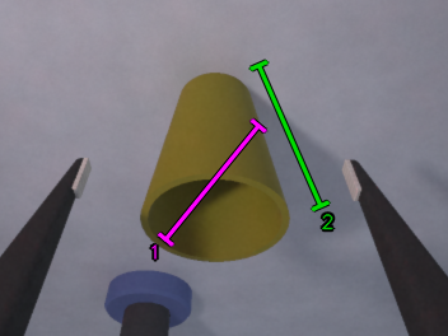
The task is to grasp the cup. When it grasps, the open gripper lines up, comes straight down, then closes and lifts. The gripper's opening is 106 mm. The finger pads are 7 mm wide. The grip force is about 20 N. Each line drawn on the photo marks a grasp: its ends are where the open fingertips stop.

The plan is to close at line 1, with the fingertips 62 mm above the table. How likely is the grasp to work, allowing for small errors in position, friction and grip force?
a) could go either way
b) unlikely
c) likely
c
